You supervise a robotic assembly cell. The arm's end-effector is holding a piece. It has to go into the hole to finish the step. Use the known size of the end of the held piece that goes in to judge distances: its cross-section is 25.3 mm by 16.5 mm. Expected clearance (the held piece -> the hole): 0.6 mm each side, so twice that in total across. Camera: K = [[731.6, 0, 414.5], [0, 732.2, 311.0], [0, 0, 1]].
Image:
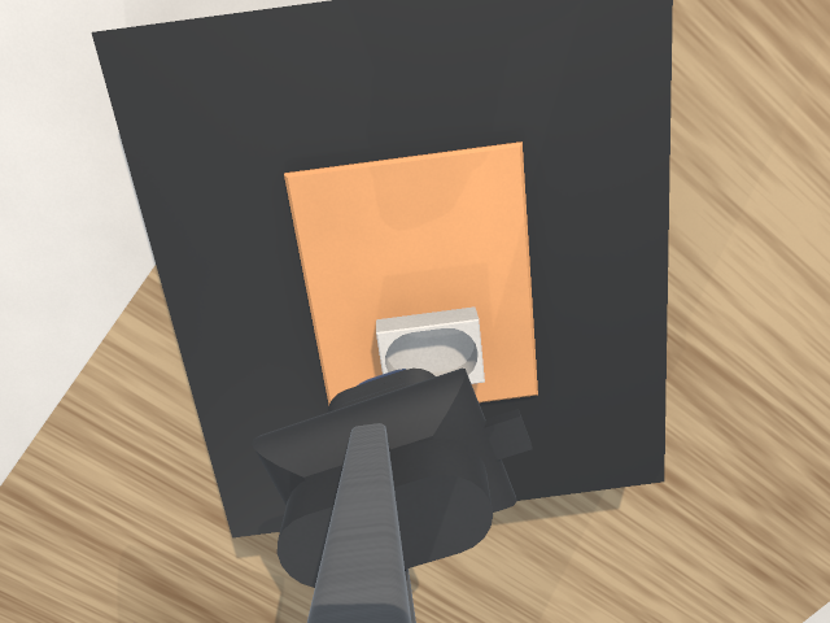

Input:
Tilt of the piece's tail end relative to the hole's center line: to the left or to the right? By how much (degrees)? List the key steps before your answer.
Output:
Tip at (390, 396)
10 mm back along its center line: (389, 417)
If it were straight, that would be at (391, 417)
The difference has a component of 1.8 px to the left
At about 4.04 px/mm, that's 1.8 / 4.04 = 0.4 mm
Its tail end leans asin(0.4 / 10) = 2° that way, so its tip points to the right
Answer: left, 2 degrees

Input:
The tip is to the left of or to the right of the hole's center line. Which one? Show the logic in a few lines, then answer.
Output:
Tip at (390, 396), hole at (431, 358)
Gap along the axis ≈ 19.6 mm
Pushed straight in, it lands at (389, 362)
Its miss has a component of 42.0 px to the left
Scale that way ≈ 3.51 px/mm
Offset = 42.0 / 3.51 = 12.0 mm
Answer: left

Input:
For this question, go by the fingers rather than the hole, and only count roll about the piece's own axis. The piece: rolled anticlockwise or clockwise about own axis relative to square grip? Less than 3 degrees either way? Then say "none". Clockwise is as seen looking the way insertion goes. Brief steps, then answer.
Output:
Across its tip, its midline runs from (353, 409) to (428, 384)
Square in the fingers, that would run from (351, 401) to (431, 392)
So it's rolled about 14° anticlockwise
Answer: anticlockwise

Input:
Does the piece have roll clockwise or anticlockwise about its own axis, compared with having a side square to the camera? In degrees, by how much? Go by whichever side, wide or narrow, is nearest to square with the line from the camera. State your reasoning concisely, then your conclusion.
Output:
Across its tip, its midline runs from (353, 409) to (428, 384)
Square to the camera, that would run from (350, 394) to (431, 398)
So it's rolled about 24° anticlockwise
Answer: anticlockwise, 24 degrees

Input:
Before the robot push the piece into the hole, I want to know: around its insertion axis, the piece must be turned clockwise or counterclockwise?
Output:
Clockwise
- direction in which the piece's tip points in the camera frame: [0.00, -0.40, 0.92]
